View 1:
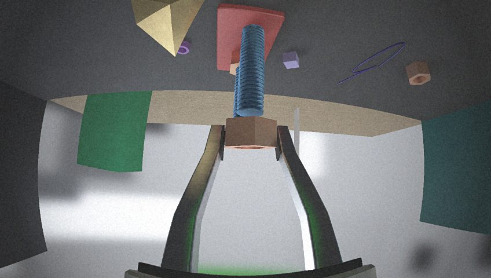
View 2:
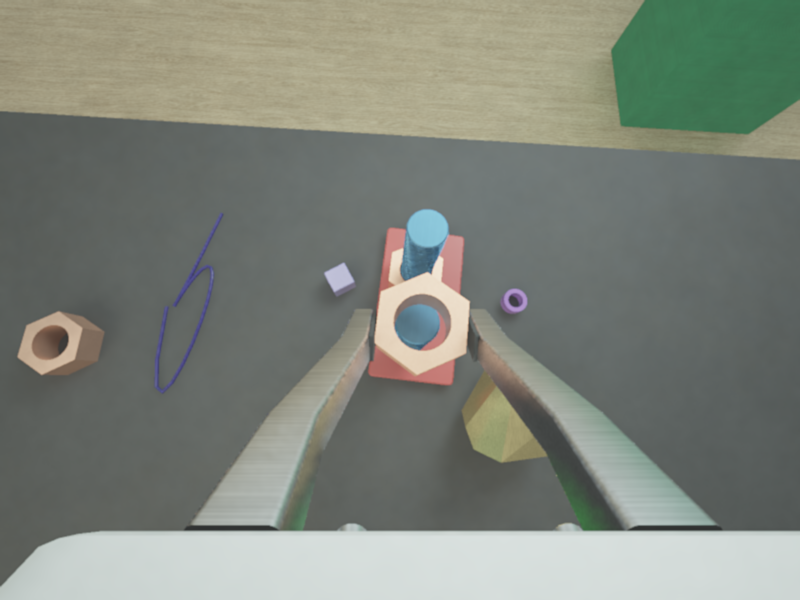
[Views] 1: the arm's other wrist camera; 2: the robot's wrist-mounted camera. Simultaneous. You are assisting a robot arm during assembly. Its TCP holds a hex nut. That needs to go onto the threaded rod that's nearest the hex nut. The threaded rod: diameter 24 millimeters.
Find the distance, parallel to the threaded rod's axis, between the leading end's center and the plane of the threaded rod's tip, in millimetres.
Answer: 8.9 mm
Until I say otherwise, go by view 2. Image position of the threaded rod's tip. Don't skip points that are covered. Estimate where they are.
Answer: (417, 321)
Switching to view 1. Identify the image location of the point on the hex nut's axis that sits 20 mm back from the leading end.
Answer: (249, 147)
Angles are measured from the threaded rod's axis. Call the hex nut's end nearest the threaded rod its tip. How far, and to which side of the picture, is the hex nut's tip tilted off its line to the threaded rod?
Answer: 2.4° to the left
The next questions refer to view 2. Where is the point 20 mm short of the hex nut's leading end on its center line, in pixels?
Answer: (422, 321)
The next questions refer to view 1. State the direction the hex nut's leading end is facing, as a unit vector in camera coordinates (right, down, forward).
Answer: [0.01, -0.99, 0.13]
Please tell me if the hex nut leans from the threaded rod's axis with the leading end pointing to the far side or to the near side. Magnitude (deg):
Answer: near side, 1.2°
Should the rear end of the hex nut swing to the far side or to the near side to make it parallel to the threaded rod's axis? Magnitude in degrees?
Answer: near side, 1.2°
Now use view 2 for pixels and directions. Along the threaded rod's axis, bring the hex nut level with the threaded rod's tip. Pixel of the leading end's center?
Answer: (418, 332)
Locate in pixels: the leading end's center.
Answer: (419, 329)
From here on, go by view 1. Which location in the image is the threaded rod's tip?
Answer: (249, 113)
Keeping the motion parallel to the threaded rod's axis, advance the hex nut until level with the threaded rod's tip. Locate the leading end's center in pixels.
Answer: (250, 111)
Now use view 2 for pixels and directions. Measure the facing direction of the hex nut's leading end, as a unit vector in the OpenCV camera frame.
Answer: [0.00, 0.25, 0.97]
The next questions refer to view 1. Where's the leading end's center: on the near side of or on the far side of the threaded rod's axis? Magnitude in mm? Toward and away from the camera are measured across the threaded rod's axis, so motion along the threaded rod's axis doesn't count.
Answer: near side, 5.3 mm
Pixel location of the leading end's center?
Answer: (249, 122)
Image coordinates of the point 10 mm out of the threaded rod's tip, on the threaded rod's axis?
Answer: (249, 125)
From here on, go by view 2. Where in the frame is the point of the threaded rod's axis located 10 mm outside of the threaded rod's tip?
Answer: (419, 318)
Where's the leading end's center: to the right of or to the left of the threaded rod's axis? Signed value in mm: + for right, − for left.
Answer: 0.1
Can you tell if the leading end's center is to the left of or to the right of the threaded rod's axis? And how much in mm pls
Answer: right, 0.1 mm
